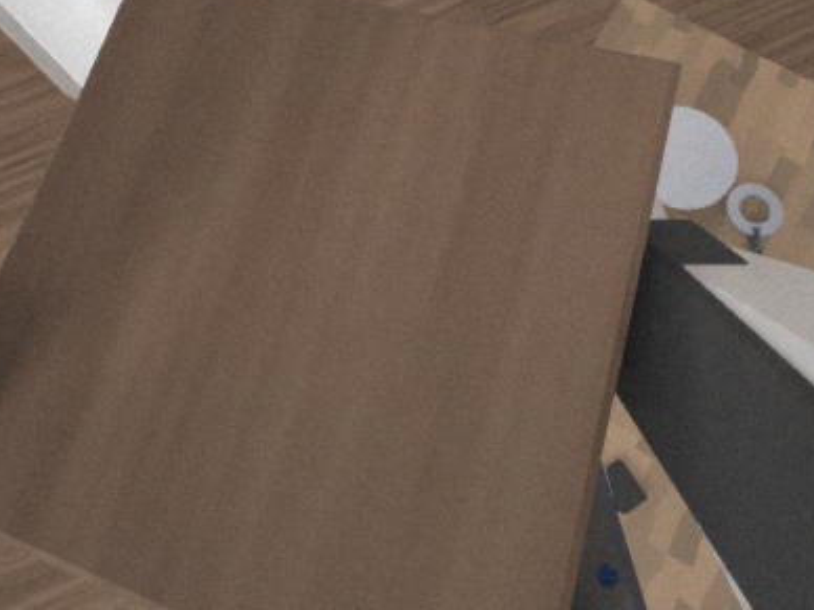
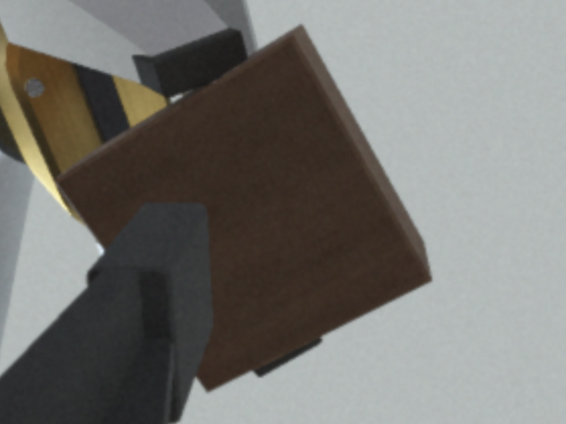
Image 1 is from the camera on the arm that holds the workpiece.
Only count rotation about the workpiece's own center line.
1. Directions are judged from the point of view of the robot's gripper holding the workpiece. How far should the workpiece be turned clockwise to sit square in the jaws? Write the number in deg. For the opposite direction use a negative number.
-19
